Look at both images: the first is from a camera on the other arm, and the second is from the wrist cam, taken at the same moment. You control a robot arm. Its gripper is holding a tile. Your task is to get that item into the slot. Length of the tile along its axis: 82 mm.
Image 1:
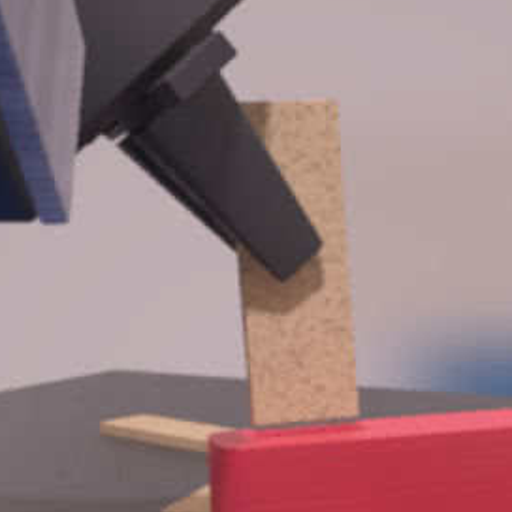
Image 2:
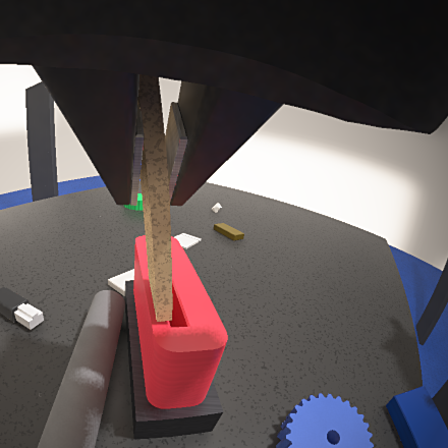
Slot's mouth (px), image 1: (309, 431)
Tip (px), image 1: (304, 420)
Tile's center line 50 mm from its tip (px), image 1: (290, 229)
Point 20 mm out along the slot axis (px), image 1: (308, 354)
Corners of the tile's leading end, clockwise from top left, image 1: (250, 425), (353, 415), (358, 416), (254, 425)
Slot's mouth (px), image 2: (171, 300)
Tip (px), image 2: (159, 296)
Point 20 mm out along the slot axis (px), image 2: (177, 253)
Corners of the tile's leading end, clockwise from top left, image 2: (148, 276), (160, 275), (172, 320), (156, 322)
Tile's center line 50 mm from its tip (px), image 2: (150, 158)
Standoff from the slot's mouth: 1.9 mm
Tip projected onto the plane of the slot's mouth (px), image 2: (158, 300)
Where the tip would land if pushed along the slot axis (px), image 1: (305, 427)

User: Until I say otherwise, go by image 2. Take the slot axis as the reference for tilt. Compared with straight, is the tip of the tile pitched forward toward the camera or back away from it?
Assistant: The tip is pitched back away from the camera.

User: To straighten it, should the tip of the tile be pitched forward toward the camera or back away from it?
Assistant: The tip should be pitched forward toward the camera.

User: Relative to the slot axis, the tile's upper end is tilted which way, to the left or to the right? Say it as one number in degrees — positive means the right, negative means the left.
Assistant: -6

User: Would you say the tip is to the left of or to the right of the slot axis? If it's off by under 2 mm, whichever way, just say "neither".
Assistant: Left

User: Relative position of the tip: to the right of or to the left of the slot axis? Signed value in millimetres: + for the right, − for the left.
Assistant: -4.9

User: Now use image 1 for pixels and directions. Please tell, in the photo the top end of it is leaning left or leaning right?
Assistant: left
